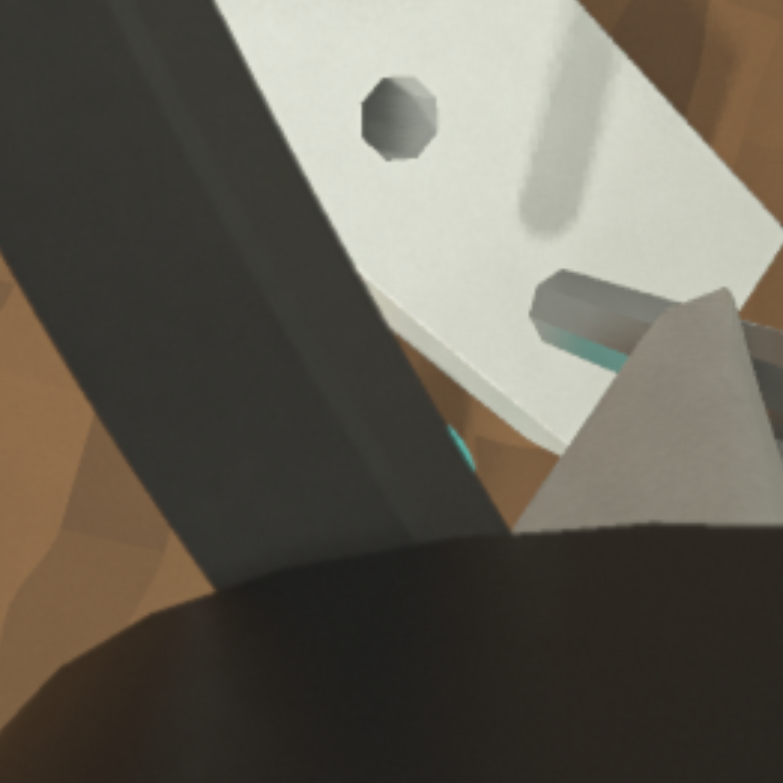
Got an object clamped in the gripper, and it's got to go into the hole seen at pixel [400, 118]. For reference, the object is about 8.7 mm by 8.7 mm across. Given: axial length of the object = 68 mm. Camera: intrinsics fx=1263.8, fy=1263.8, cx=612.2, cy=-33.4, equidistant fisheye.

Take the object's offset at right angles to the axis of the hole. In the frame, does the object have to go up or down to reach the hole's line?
It has to go up in the frame.
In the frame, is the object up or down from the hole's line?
It's down from the line in the frame.
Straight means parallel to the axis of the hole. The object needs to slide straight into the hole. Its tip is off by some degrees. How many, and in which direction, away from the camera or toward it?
6 degrees, away from the camera.
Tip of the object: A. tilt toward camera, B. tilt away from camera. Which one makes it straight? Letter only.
A
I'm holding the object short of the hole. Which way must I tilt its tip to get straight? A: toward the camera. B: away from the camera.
A
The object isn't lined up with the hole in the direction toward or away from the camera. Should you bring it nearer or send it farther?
Nearer
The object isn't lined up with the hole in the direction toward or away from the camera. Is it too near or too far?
Too far
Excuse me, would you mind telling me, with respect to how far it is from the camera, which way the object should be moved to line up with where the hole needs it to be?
Nearer the camera
